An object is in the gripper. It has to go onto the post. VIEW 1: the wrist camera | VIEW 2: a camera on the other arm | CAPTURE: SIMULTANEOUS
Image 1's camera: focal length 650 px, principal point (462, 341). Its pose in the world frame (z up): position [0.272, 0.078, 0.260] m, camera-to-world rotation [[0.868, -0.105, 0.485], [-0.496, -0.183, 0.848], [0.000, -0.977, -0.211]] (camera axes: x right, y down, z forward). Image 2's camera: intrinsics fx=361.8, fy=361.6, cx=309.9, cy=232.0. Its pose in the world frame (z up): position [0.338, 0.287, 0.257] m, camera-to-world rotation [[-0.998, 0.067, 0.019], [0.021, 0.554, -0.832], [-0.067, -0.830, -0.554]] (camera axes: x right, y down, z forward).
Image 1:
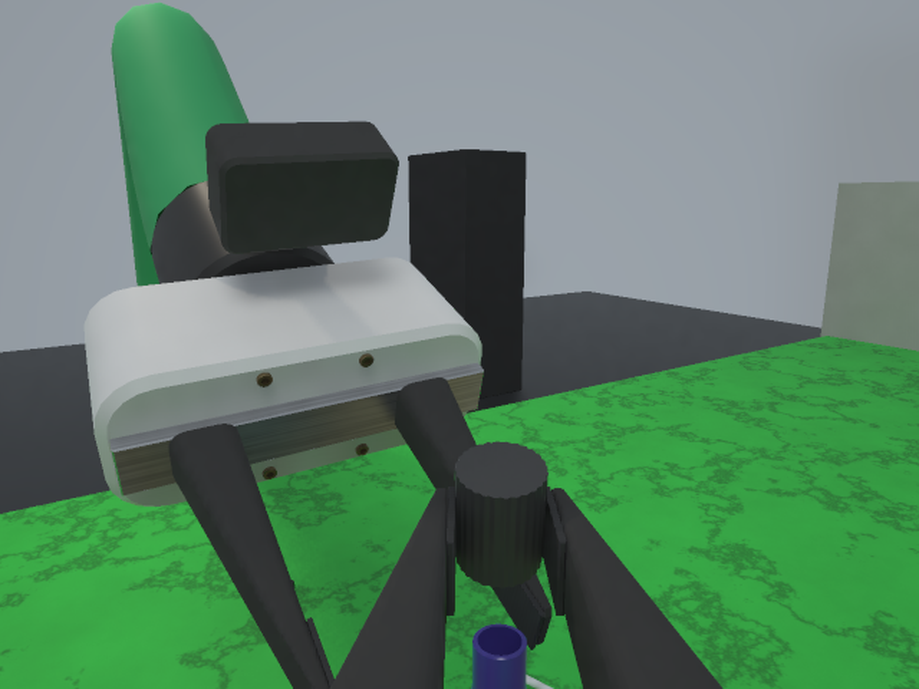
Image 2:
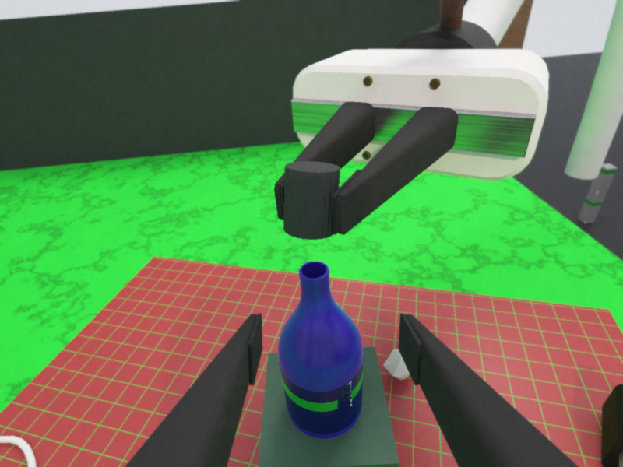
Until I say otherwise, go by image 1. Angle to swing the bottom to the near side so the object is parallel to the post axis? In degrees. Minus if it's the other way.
14

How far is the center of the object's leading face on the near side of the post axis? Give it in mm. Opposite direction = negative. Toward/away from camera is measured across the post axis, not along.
-1

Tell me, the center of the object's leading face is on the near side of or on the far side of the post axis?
far side

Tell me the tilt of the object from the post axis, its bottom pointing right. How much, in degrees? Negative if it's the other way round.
-1
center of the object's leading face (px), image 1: (498, 554)
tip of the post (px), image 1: (499, 640)
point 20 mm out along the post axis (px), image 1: (500, 555)
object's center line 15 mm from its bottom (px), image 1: (500, 497)
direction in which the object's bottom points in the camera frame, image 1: [0.00, 0.90, 0.44]
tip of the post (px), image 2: (313, 270)
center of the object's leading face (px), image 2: (309, 229)
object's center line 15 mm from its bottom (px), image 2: (311, 187)
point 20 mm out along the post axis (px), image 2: (310, 226)
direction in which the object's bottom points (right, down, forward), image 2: [-0.05, 0.93, 0.37]
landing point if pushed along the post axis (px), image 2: (313, 272)
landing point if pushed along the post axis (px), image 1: (497, 636)
